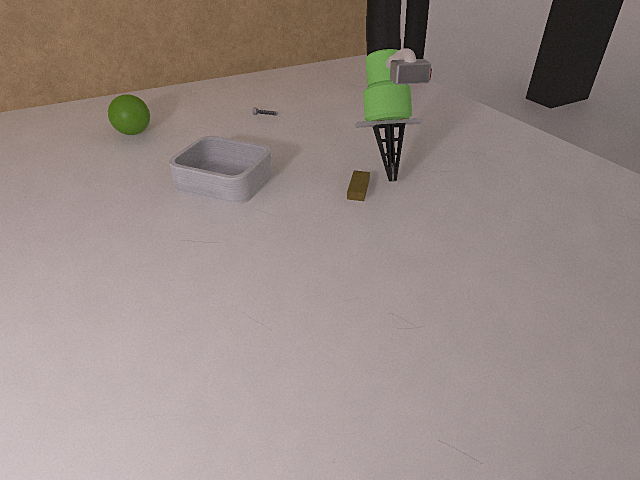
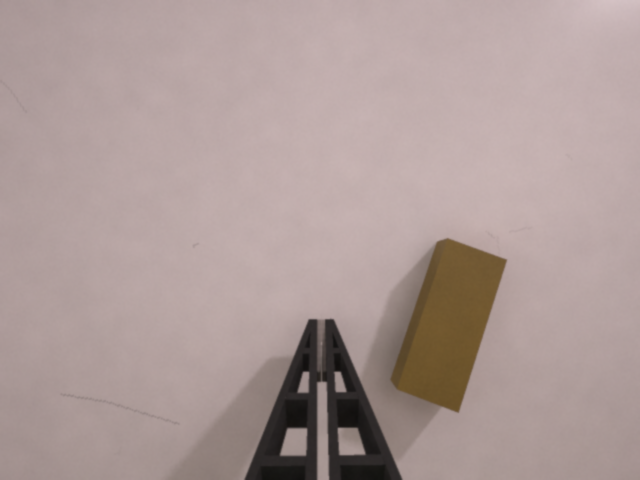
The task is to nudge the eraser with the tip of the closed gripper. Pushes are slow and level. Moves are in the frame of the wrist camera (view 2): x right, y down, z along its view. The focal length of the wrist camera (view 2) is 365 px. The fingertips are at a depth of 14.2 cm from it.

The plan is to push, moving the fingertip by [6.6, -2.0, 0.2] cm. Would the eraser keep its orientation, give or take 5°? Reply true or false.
false
